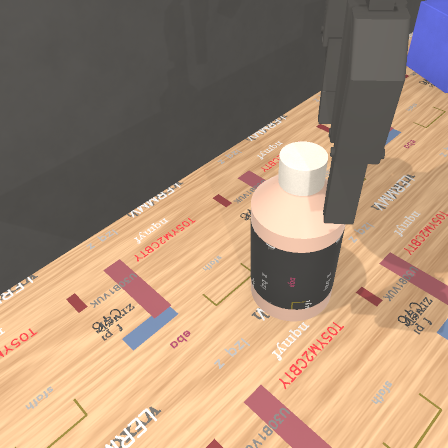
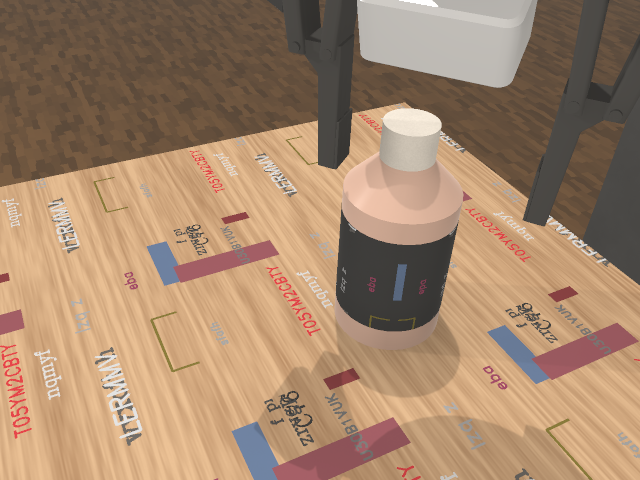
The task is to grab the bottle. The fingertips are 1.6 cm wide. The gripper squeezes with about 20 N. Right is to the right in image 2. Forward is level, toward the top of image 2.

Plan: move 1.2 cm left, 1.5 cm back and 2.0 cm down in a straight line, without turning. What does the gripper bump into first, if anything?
Nothing
